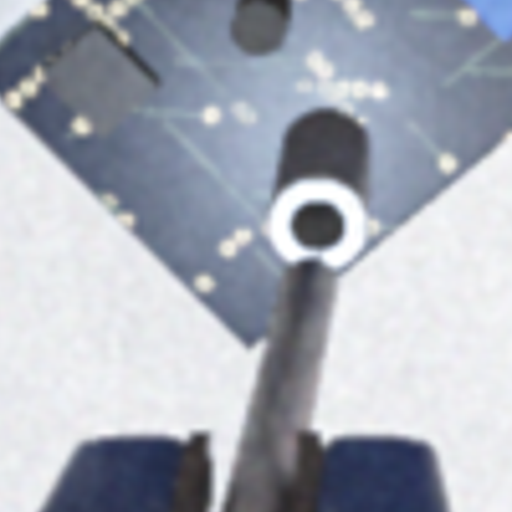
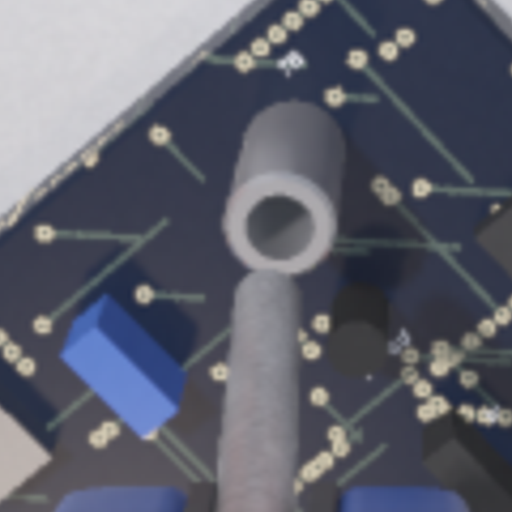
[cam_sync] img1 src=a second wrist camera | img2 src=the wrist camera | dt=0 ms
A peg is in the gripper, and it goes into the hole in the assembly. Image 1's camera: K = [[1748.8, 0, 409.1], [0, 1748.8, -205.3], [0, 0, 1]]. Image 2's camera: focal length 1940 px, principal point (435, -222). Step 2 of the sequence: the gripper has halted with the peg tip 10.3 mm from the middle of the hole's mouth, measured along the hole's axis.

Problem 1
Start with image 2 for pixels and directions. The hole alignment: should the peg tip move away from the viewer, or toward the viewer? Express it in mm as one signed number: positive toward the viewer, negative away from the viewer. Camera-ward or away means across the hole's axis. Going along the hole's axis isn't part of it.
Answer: 0.5
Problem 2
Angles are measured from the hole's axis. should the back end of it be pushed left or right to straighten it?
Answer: left
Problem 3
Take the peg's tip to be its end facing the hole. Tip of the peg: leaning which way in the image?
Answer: Left
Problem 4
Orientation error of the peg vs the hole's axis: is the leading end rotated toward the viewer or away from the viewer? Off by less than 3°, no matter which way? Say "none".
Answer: none
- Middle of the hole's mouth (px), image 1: (318, 225)
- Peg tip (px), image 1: (310, 282)
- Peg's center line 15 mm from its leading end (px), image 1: (285, 393)
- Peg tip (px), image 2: (268, 299)
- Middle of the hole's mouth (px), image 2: (279, 227)
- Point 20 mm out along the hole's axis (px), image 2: (254, 363)
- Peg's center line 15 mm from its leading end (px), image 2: (260, 415)
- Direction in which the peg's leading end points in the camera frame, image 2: [-0.06, -0.19, 0.98]
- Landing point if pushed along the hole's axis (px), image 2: (280, 234)
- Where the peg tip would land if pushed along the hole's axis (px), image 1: (317, 219)
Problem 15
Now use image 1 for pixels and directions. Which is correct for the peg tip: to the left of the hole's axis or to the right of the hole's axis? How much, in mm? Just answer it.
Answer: 0.1 mm left
